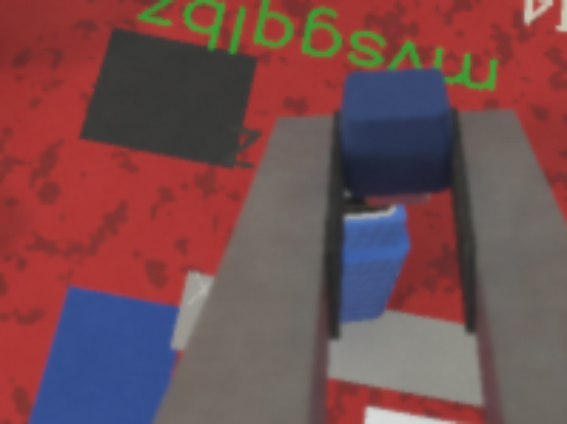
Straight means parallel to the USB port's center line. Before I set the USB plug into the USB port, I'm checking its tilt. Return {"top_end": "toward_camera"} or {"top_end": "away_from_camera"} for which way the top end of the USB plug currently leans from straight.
{"top_end": "toward_camera"}
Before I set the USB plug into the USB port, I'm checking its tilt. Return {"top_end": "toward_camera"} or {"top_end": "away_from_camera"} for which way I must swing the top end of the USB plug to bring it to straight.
{"top_end": "away_from_camera"}
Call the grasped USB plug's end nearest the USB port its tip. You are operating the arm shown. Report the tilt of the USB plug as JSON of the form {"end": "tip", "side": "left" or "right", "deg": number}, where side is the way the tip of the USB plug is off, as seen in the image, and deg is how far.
{"end": "tip", "side": "right", "deg": 11}
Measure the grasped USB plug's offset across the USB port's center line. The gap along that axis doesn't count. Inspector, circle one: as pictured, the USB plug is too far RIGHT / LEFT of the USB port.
Right
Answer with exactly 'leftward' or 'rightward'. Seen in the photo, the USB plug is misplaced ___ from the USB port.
rightward
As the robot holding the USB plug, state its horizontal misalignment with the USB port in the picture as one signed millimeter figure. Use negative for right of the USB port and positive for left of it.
-4.5 mm
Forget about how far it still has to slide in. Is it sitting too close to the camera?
Yes
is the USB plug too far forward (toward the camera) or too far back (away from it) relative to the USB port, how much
too far forward, 8.9 mm
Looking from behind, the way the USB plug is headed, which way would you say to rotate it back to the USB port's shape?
Counterclockwise.
